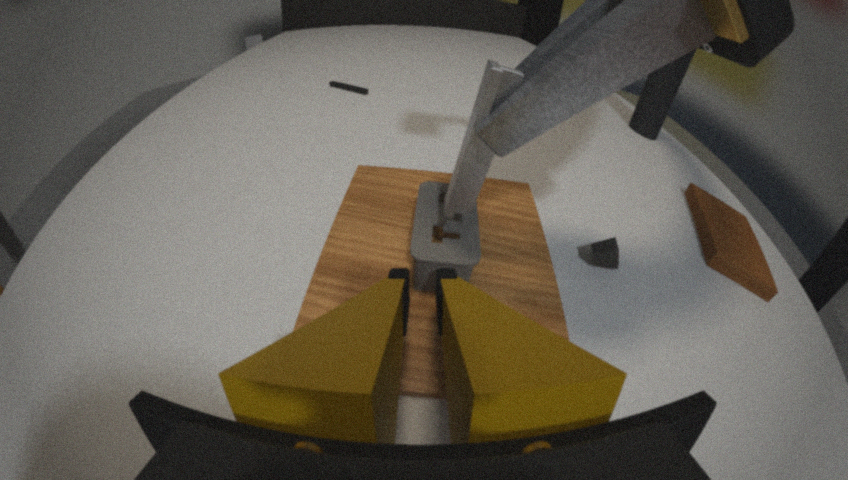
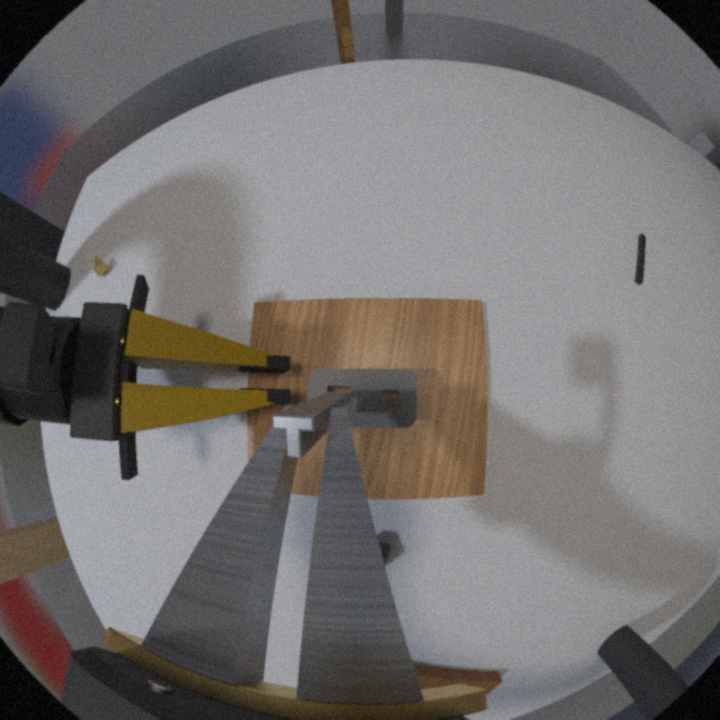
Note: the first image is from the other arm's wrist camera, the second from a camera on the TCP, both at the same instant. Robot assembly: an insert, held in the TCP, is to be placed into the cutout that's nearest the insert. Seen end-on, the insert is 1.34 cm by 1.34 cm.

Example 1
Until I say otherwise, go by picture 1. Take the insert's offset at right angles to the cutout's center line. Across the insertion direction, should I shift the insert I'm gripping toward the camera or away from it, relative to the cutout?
I should shift it toward the camera.
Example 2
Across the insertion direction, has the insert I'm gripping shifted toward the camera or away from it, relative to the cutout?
It has shifted away from the camera.
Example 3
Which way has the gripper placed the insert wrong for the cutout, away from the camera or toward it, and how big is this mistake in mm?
Away from the camera, 2.7 mm.
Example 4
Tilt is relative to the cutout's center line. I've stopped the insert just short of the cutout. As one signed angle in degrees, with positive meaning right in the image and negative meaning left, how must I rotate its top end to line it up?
-7°
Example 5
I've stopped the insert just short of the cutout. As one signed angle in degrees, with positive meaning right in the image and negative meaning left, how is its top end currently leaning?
7°
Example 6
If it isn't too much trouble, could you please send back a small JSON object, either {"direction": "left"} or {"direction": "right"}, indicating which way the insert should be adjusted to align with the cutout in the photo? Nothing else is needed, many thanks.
{"direction": "left"}
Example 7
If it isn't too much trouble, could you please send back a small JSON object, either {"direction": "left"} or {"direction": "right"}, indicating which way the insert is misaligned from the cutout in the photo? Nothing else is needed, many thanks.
{"direction": "right"}
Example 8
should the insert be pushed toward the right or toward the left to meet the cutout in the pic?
toward the left
